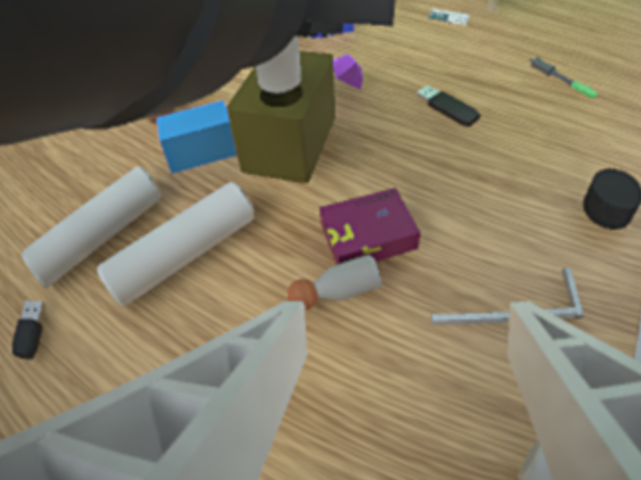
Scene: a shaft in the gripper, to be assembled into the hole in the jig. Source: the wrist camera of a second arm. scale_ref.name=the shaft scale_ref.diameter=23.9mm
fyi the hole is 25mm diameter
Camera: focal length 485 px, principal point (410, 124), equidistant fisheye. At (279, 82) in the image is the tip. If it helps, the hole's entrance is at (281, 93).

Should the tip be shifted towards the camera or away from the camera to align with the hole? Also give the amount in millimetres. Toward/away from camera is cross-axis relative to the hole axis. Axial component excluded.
0.0 mm

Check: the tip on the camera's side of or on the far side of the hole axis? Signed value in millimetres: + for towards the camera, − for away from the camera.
0.0

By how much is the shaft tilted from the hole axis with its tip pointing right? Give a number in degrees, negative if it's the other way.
0

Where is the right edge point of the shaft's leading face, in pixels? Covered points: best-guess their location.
(297, 80)

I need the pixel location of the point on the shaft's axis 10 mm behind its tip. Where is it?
(278, 67)

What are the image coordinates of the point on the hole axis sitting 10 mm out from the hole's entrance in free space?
(279, 79)

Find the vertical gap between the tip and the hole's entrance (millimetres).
8.0 mm

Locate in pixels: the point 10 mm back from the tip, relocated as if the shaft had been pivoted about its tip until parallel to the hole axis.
(278, 67)

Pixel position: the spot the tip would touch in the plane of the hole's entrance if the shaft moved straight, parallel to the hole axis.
(281, 93)
